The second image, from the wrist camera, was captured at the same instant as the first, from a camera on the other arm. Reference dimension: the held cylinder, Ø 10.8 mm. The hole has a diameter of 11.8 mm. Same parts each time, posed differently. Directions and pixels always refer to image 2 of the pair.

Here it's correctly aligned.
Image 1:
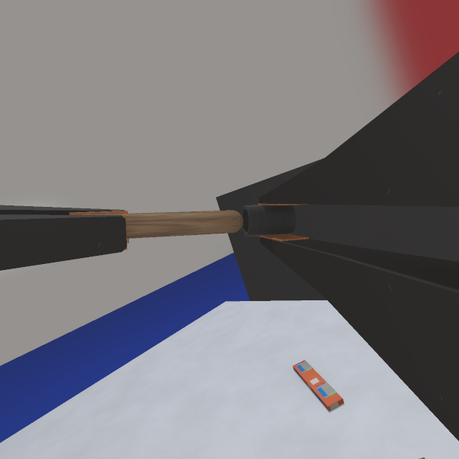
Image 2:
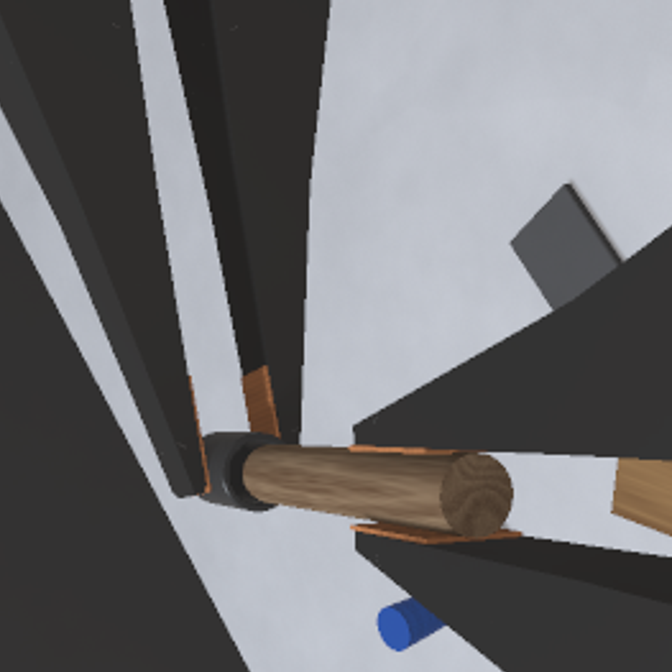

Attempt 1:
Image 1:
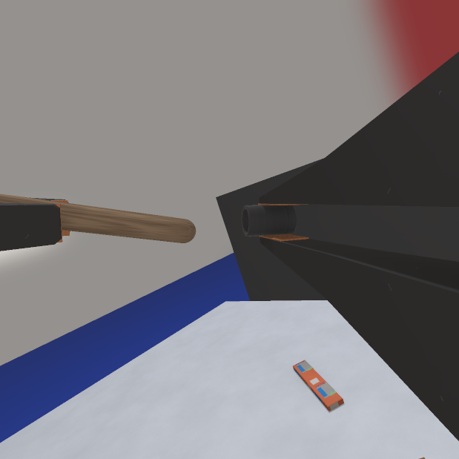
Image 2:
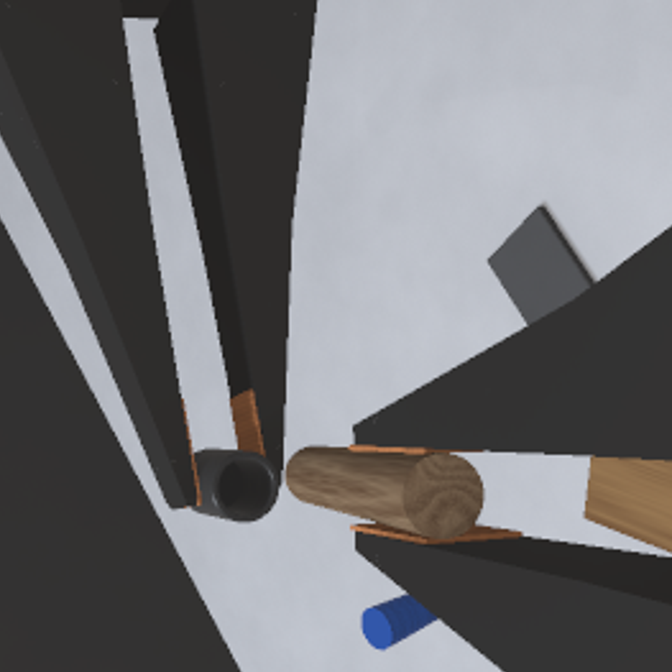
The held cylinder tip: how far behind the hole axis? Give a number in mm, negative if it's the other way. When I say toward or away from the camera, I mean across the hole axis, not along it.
3.0
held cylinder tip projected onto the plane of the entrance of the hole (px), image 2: (262, 469)
